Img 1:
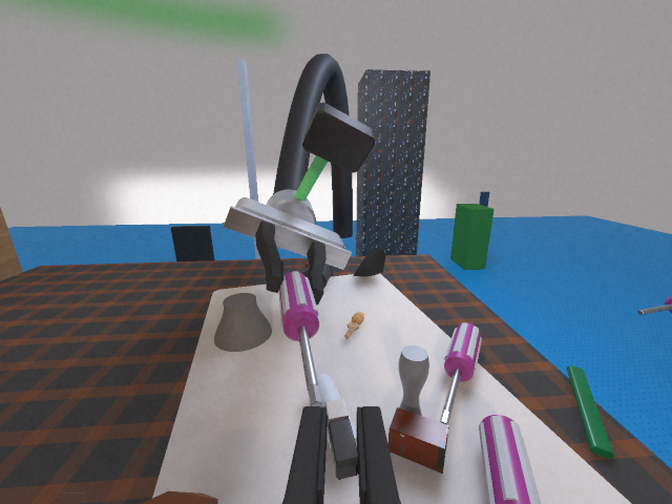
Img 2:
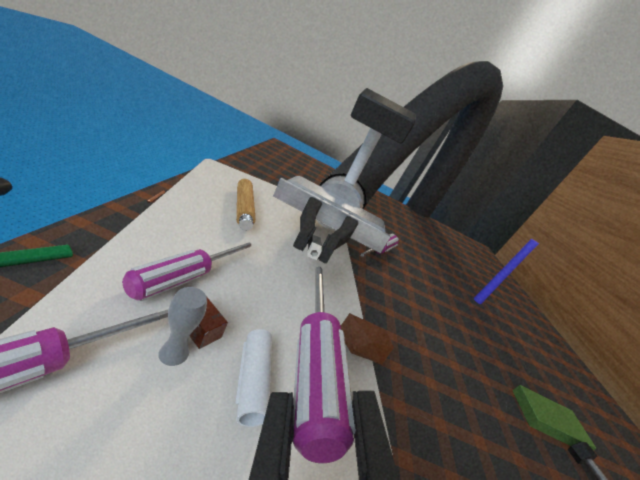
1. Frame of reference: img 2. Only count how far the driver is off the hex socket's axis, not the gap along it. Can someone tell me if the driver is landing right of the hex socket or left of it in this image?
It's landing right of it.
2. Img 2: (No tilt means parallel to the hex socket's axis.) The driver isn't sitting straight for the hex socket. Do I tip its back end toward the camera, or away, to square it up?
Toward
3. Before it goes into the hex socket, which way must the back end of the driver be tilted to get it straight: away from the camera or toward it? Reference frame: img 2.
The back end must be tilted 2° toward the camera.
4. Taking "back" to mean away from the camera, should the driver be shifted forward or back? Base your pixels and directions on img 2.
forward
